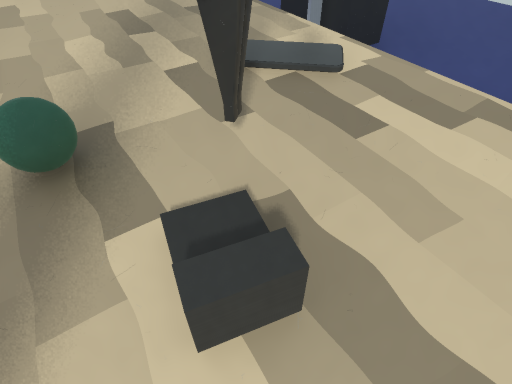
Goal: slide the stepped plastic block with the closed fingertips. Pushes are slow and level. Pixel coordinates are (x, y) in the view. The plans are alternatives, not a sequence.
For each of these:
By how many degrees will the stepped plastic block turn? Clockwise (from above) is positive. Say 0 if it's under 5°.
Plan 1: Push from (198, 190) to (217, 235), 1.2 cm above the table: 0
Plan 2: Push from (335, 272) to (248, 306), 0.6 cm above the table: 33
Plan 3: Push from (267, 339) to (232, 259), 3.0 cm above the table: 0
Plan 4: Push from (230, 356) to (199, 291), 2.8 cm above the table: 18
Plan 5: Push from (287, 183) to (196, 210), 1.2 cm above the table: -36
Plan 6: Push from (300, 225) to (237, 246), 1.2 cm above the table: -14
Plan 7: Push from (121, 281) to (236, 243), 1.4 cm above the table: 41
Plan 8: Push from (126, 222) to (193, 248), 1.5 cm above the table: 22
